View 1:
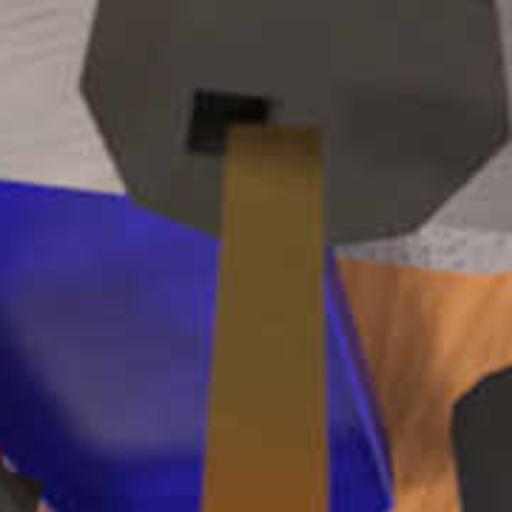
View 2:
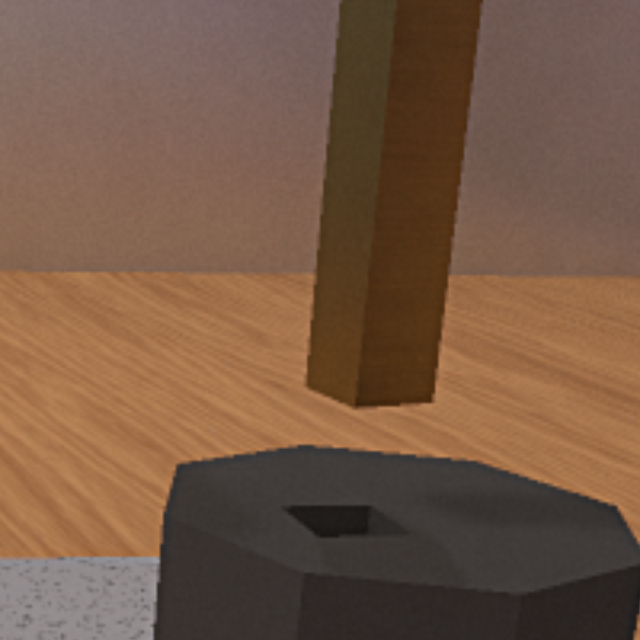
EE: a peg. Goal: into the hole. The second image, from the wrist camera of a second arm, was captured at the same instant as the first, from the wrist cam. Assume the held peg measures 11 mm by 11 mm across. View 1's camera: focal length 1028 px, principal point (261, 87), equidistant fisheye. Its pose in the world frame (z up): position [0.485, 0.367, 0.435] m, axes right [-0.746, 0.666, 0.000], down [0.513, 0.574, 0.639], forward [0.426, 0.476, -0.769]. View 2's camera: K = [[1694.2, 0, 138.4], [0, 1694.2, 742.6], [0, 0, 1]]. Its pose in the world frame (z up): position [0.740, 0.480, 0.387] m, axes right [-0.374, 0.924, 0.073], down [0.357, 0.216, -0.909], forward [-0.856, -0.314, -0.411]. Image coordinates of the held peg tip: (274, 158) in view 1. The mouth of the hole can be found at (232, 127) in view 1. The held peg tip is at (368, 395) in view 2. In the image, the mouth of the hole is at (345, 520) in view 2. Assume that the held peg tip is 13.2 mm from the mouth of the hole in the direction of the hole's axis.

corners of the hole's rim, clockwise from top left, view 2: (280, 506), (370, 504), (413, 534), (318, 537)
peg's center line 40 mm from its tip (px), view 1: (267, 440)
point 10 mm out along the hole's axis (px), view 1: (231, 178)
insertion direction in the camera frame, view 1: [0.00, -0.64, 0.77]
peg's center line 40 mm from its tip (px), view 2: (407, 32)
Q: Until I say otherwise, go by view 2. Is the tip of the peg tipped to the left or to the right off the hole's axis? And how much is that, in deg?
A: right, 1 degree
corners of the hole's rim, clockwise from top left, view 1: (194, 88), (283, 99), (268, 162), (184, 153)
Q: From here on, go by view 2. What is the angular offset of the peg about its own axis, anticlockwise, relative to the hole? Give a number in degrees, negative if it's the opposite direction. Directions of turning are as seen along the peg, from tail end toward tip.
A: 9
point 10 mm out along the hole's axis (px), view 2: (356, 437)
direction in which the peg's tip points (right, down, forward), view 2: [-0.05, 0.91, 0.42]
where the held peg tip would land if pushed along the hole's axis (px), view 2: (354, 501)
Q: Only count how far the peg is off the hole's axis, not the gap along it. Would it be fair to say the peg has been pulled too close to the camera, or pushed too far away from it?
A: pushed
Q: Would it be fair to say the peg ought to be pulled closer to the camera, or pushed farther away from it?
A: pulled
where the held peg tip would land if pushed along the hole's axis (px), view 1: (273, 90)
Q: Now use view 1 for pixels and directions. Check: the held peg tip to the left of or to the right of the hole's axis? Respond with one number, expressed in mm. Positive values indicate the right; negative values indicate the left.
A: 5
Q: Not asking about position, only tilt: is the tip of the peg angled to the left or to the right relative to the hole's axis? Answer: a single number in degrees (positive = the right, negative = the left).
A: 1
